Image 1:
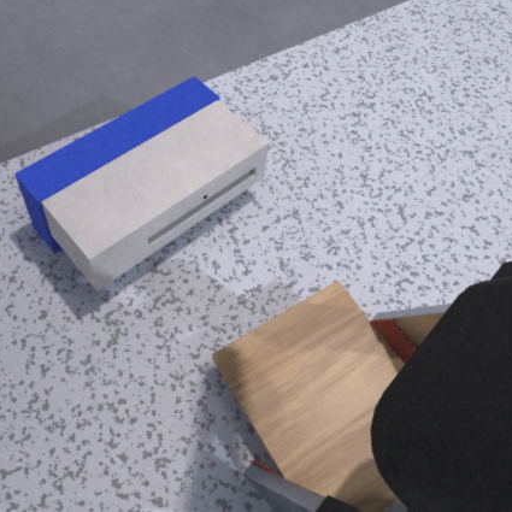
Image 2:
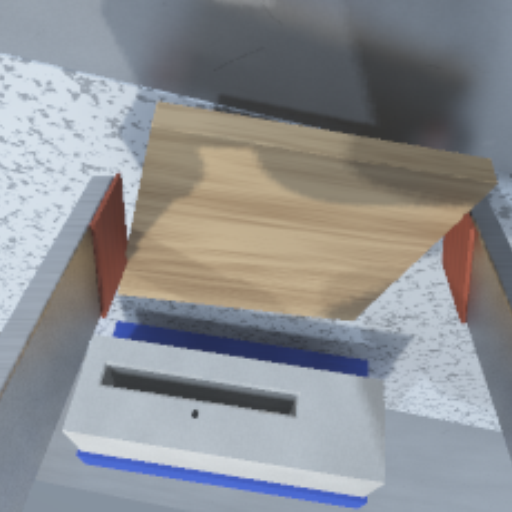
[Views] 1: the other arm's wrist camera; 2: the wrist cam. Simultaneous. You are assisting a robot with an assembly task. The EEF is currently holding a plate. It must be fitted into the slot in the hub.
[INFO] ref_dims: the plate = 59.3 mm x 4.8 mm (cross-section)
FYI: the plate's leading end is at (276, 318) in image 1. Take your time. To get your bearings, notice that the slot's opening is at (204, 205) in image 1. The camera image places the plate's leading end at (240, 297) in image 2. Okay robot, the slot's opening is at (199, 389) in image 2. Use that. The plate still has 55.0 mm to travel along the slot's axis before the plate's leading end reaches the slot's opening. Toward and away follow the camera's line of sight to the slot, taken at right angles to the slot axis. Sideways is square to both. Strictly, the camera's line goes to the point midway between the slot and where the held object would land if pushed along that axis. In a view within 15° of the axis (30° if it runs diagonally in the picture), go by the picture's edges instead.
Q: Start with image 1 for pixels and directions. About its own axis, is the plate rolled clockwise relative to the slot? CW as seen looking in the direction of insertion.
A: no
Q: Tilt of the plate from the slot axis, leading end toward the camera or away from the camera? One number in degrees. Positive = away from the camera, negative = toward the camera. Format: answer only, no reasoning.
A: +3
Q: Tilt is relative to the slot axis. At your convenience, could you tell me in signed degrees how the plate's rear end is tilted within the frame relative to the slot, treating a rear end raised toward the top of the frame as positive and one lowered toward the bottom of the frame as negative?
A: -10°
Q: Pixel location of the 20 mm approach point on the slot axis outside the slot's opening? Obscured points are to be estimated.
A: (235, 235)
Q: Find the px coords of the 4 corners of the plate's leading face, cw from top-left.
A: (211, 354), (338, 279), (336, 284), (211, 358)
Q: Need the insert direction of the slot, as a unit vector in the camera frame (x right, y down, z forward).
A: [-0.65, -0.60, 0.46]
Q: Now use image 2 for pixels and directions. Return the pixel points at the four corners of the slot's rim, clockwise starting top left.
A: (106, 364), (297, 394), (295, 415), (100, 384)
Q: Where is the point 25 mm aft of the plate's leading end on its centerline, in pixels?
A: (263, 258)
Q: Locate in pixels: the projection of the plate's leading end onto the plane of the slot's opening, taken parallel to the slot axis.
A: (234, 359)
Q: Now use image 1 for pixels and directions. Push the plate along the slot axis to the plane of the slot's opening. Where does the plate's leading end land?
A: (188, 228)
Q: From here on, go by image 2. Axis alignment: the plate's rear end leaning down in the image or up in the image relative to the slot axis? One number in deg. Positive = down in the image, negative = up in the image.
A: 0
